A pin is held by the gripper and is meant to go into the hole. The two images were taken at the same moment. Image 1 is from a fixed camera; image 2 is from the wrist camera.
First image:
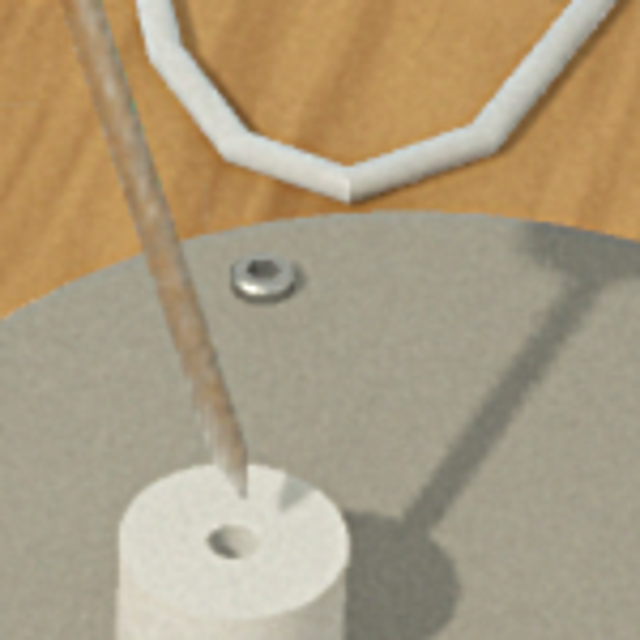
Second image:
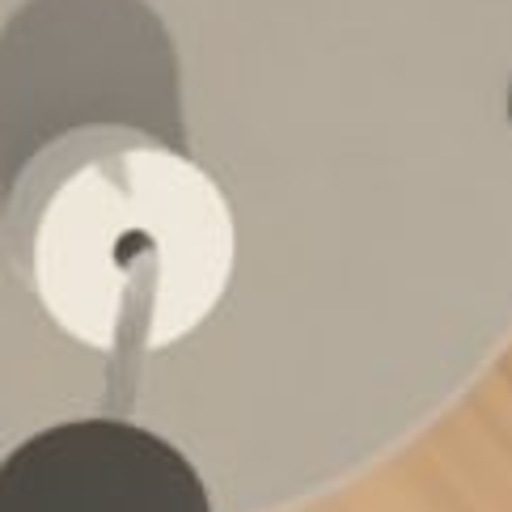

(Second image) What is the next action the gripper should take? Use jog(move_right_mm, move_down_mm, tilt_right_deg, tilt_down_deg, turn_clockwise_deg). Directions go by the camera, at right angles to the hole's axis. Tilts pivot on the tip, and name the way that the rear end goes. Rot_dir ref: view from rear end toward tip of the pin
jog(0.0, 0.6, 18, -8, 0)
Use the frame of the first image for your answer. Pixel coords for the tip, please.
(244, 498)
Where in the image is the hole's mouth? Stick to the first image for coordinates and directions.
(233, 539)
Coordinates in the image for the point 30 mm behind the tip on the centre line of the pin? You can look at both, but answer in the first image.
(84, 11)
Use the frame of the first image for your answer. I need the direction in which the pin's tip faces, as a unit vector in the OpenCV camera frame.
[0.28, 0.84, 0.45]
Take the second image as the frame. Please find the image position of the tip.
(147, 251)
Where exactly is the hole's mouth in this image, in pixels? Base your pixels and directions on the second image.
(135, 251)
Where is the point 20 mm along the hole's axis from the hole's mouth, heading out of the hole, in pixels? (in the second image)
(228, 334)
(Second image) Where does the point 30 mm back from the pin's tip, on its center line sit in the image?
(105, 479)
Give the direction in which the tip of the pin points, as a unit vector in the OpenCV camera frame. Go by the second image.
[-0.03, -0.22, 0.98]
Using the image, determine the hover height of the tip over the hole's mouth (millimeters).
3 mm
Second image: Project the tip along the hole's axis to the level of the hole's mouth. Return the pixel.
(135, 241)
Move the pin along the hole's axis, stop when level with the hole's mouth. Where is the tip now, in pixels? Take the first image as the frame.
(242, 535)
